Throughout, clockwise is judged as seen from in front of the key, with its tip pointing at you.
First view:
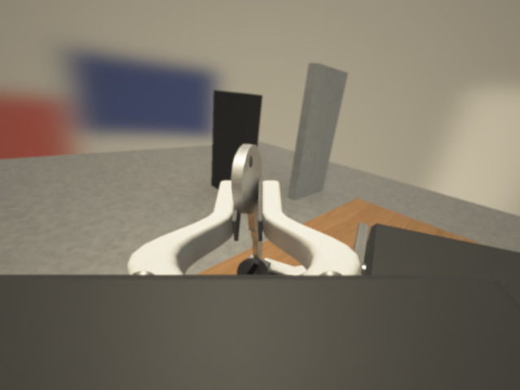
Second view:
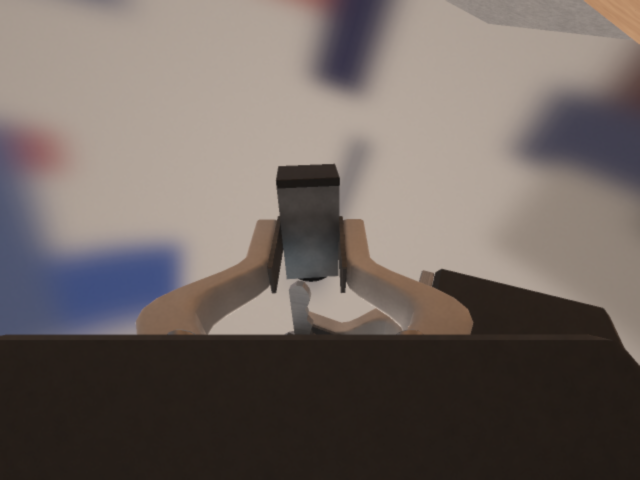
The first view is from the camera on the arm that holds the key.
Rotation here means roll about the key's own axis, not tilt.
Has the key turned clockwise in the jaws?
No
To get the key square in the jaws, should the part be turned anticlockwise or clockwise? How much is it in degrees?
Clockwise, 13°
